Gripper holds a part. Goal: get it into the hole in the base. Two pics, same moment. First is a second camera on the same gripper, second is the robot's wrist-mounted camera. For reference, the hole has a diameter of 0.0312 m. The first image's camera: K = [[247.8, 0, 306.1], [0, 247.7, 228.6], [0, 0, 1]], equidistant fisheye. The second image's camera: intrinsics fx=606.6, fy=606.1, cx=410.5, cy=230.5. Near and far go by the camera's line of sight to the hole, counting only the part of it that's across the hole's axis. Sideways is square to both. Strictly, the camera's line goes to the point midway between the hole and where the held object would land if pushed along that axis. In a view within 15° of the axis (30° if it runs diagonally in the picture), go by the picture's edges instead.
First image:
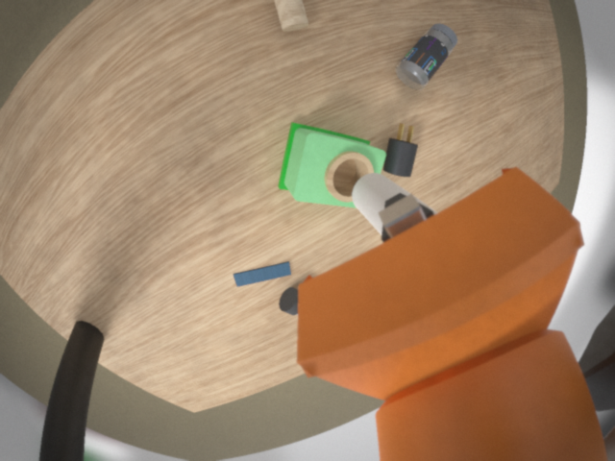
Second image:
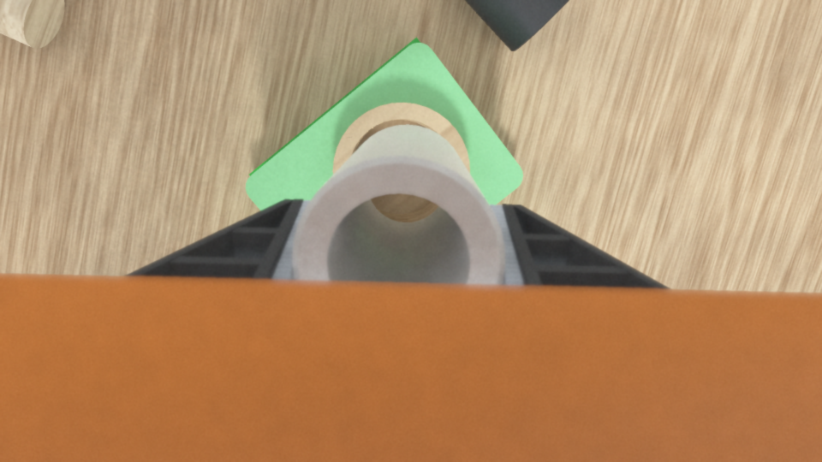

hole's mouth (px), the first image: [351, 178]
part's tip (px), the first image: [371, 193]
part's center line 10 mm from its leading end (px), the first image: [378, 198]
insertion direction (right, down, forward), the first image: [-0.28, -0.47, 0.84]
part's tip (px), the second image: [406, 184]
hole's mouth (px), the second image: [401, 172]
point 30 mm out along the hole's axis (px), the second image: [405, 181]
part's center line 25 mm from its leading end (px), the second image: [404, 203]
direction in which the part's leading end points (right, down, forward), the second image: [0.01, -0.23, 0.97]
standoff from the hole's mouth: 32.3 mm
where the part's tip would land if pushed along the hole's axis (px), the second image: [402, 173]
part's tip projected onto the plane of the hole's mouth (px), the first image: [351, 178]
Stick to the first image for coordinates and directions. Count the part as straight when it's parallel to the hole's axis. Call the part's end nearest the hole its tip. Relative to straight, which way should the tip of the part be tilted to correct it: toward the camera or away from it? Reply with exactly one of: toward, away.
toward
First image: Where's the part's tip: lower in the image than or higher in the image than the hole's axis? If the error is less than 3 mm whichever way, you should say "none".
none
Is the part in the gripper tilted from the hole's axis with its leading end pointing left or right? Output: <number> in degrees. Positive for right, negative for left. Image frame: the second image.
3
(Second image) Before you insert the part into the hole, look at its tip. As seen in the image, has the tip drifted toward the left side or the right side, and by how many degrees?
The right side, 3 degrees
